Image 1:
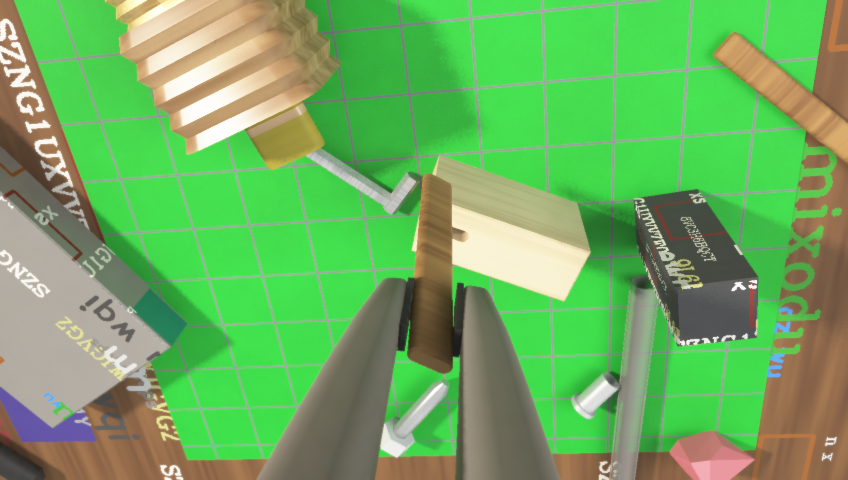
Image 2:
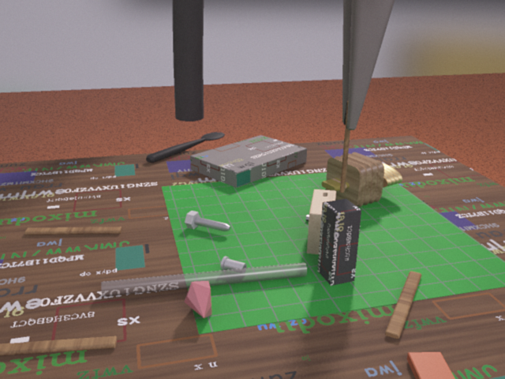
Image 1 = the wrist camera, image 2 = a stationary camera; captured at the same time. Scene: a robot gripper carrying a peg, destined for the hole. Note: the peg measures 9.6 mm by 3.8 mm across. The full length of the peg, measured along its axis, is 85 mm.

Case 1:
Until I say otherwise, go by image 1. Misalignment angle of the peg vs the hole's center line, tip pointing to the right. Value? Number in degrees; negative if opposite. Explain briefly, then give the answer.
Tip at [437, 182]
50 mm back along its center line: [433, 267]
If it were straight, that would be at [423, 264]
The difference has a component of 11.0 px to the right
At about 4.19 px/mm, that's 11.0 / 4.19 = 2.6 mm
Its tail end leans asin(2.6 / 50) = 3° that way, so its tip points to the left
Answer: -3

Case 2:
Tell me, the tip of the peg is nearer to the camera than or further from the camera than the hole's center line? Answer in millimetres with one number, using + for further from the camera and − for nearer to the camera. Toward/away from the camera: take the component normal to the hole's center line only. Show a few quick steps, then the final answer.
Image 1: tip at [437, 182], hole at [453, 233]
Image 2: tip at [342, 190], hole at [325, 194]
Let g be the gap along the axis, d the offset away from image 1's camera, and s the offset to the right in image 1
s ≈ -7.2 mm
In image 1 it looks -15.0 mm out along the axis: 0.46 g + 0.89 d + 0.03 s = -15.0
In image 2 it looks 4.3 mm out along the axis: 0.92 g - 0.07 d - 0.38 s = 4.3
Solving: g = 0.4 mm, d = -16.8 mm
Answer: -16.8

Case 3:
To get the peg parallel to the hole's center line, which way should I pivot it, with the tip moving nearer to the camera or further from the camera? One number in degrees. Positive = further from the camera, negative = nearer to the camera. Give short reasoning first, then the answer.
If it were straight, the peg would be seen about 23° from end-on
It's seen about 24° from end-on
Its tail end leans 24 - 23 = 1° further from the camera, so its tip points nearer to the camera
Answer: 1

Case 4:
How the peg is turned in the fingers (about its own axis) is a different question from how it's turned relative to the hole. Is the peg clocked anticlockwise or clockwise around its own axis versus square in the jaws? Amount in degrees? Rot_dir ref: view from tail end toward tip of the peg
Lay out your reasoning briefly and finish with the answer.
Across its tip, its midline runs from [425, 176] to [449, 188]
Square in the fingers, that would run from [423, 181] to [451, 183]
So it's rolled about 24° clockwise
Answer: Clockwise, 24°

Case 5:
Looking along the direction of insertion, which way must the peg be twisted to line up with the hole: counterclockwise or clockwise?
counterclockwise
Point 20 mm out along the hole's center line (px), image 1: [450, 265]
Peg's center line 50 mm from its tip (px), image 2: [346, 139]
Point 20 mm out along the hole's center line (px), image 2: [326, 173]
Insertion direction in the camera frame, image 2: [-0.01, 0.92, 0.39]
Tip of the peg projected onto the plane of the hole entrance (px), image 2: [342, 191]
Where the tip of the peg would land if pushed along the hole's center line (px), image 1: [437, 182]
